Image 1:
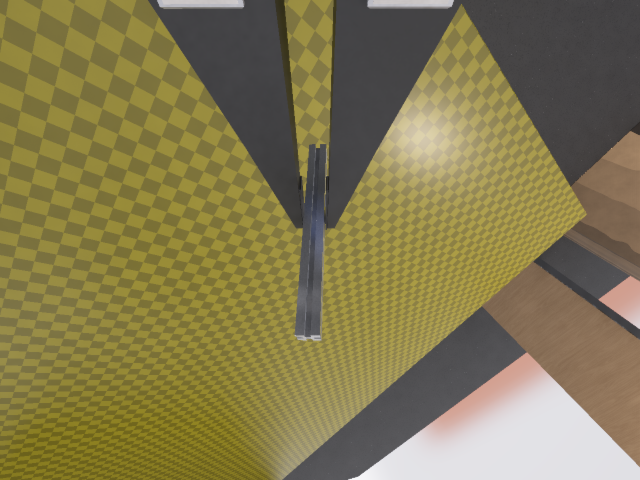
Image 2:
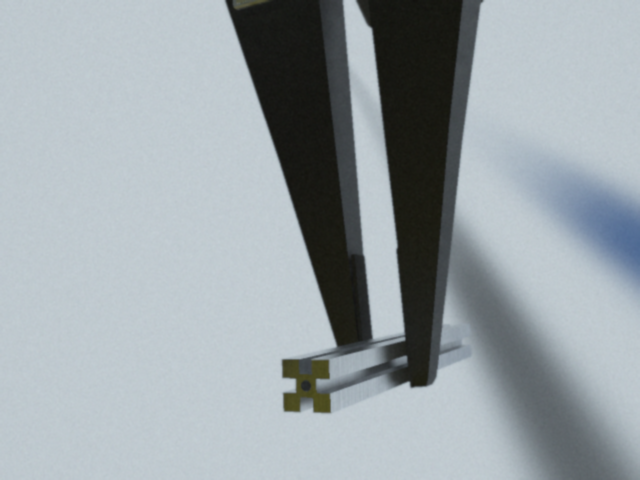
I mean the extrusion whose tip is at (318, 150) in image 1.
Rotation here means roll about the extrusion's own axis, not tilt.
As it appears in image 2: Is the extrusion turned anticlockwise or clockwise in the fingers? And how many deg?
Clockwise, 4.0 degrees
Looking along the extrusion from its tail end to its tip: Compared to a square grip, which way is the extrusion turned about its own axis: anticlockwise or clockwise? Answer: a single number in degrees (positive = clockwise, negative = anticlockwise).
-4.0
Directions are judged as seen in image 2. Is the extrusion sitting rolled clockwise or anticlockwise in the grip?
Clockwise
